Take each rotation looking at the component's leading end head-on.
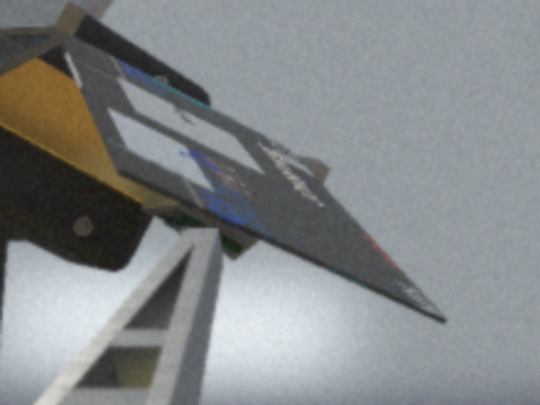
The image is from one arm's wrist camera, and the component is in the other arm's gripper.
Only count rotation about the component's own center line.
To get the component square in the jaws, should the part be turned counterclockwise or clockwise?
clockwise
